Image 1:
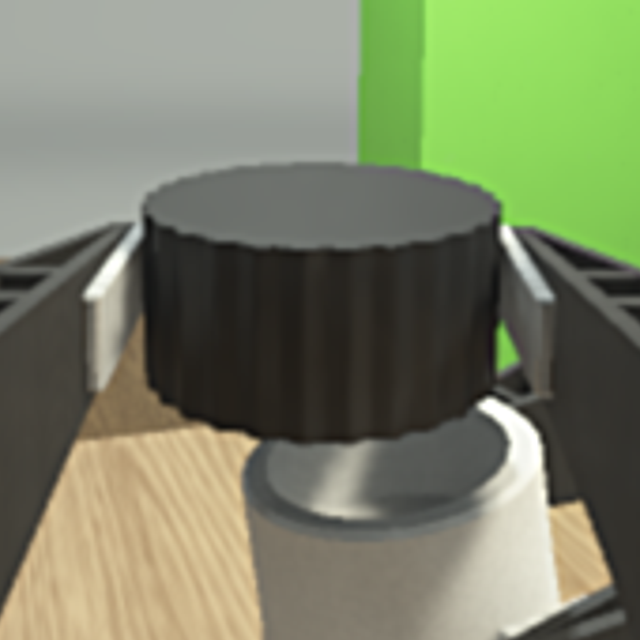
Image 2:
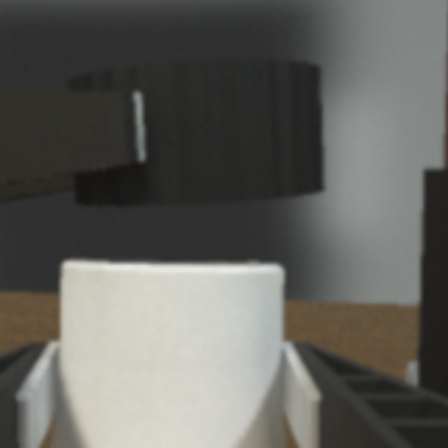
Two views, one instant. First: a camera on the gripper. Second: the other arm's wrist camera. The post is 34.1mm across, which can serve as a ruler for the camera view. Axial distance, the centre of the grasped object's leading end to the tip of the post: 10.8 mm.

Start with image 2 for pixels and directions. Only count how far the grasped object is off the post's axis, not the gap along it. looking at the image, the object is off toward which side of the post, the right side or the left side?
the right side
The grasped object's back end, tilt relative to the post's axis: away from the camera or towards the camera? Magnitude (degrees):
towards, 7°
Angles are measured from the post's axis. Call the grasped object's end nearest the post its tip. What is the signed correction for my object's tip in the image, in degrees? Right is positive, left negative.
-4°
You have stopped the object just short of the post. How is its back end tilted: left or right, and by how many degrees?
Left, 4°
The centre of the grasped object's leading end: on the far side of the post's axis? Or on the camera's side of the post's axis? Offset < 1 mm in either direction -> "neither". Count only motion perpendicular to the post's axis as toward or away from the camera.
far side
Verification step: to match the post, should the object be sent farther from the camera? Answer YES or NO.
NO
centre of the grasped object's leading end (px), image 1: [320, 362]
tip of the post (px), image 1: [387, 449]
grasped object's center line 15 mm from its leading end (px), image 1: [321, 234]
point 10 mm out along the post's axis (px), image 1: [376, 366]
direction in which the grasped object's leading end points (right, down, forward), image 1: [0.00, 0.99, 0.12]
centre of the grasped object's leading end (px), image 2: [199, 196]
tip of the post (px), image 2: [172, 263]
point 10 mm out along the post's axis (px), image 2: [174, 198]
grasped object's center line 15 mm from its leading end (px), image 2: [194, 102]
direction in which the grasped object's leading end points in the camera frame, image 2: [0.05, 0.99, 0.10]
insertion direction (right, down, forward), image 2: [-0.02, 1.00, -0.02]
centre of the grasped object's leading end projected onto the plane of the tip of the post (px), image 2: [198, 262]
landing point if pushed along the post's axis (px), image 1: [333, 452]
